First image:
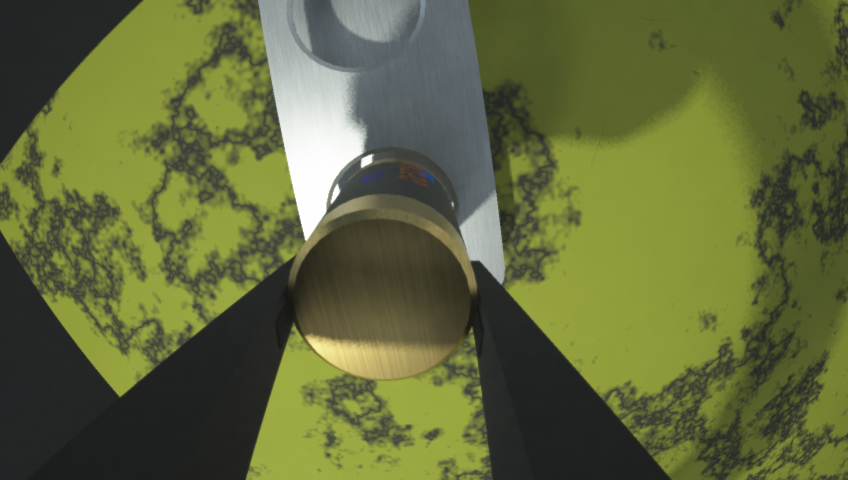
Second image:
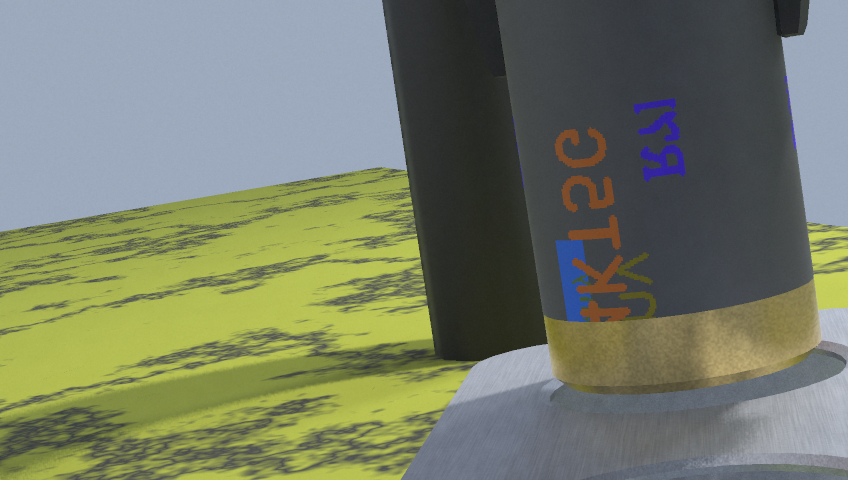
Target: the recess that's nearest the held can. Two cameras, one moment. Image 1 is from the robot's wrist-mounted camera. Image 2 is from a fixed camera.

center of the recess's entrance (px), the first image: [391, 213]
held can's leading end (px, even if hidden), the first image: [394, 214]
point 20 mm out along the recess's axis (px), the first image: [389, 226]
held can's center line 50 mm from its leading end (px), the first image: [388, 253]
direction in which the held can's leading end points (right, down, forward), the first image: [-0.02, -0.31, 0.95]
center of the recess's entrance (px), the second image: [695, 373]
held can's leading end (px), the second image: [687, 364]
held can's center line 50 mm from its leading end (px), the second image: [647, 92]
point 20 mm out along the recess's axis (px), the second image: [680, 265]
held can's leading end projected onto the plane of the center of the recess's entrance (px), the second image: [688, 374]
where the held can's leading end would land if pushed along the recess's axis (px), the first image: [394, 213]
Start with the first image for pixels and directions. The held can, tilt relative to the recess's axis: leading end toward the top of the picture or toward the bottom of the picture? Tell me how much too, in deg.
0.0 degrees
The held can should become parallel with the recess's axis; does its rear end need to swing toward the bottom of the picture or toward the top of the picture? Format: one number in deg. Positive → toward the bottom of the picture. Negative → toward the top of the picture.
0.0
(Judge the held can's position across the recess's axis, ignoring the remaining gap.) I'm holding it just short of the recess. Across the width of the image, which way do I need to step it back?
To the left.
